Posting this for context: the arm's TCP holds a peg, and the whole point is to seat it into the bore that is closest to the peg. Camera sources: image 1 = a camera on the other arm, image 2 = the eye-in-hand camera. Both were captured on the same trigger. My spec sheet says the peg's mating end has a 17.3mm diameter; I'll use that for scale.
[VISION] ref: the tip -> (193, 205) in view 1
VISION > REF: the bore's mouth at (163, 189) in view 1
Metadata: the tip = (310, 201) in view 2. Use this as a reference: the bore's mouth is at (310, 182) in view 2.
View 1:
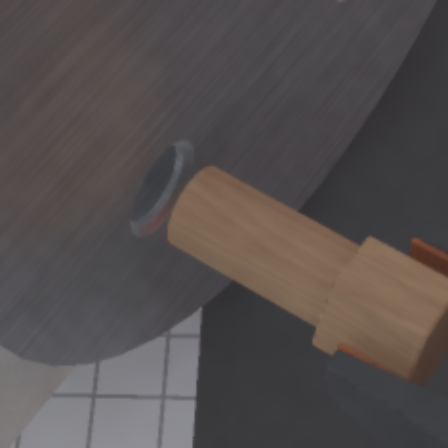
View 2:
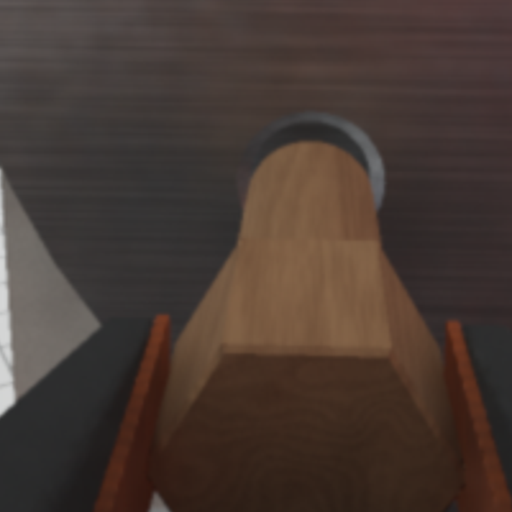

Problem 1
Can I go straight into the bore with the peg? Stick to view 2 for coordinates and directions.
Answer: Yes. It's lined up and straight, so slide it straight in.

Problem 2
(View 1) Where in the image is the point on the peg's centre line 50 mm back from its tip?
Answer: (413, 328)

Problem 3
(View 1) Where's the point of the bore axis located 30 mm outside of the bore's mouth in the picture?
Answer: (290, 259)

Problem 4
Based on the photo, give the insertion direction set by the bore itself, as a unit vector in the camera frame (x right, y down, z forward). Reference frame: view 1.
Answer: [-0.83, -0.43, 0.35]

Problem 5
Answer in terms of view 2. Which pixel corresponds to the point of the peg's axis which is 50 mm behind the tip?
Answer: (305, 434)

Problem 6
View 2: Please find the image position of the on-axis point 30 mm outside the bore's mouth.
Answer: (309, 280)

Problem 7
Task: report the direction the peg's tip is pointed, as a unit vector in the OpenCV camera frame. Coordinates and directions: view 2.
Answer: [0.03, -0.22, 0.98]

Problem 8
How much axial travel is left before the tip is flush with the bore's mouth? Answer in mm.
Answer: 7.3 mm

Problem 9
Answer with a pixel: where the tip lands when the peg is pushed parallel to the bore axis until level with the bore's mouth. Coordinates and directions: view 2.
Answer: (310, 181)

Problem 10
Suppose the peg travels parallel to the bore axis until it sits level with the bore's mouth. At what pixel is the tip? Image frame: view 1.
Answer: (163, 188)

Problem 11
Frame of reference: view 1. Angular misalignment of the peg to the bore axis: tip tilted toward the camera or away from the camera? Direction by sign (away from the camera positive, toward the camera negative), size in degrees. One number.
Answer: 0
